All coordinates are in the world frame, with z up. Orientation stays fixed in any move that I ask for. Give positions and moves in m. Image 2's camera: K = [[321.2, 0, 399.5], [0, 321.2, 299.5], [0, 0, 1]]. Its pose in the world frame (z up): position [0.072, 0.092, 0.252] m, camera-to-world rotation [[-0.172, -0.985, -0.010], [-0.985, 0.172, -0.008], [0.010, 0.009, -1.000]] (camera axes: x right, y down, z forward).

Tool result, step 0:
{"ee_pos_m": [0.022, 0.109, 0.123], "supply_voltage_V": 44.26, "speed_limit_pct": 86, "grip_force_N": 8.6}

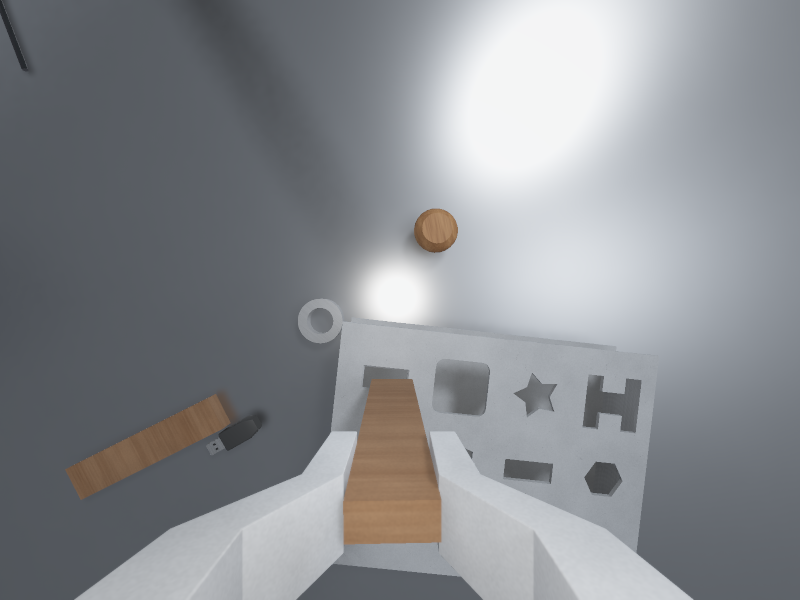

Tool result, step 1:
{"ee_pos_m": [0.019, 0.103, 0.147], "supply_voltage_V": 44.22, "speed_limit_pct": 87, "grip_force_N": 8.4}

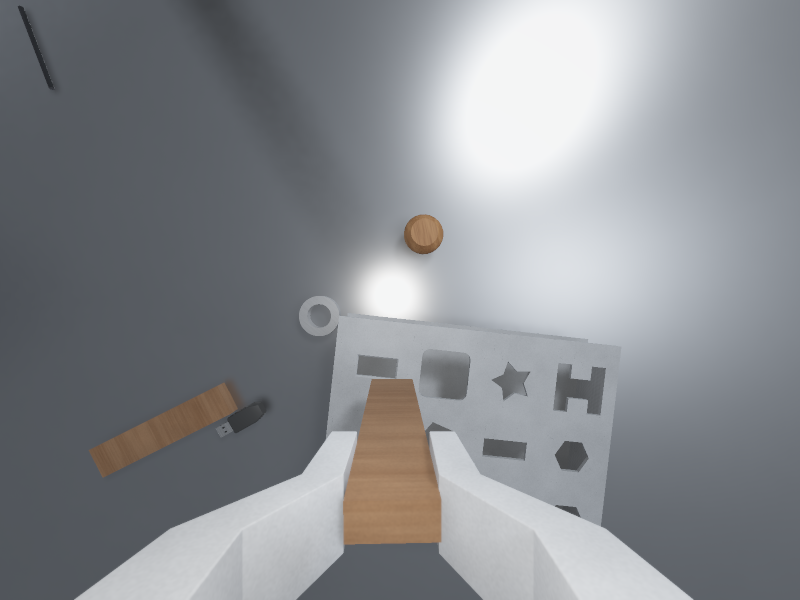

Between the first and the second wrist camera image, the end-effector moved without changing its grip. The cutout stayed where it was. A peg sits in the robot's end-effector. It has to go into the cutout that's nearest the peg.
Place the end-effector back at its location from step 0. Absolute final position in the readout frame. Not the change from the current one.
[0.022, 0.109, 0.123]
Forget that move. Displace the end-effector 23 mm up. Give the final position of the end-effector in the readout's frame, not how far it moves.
[0.019, 0.103, 0.170]
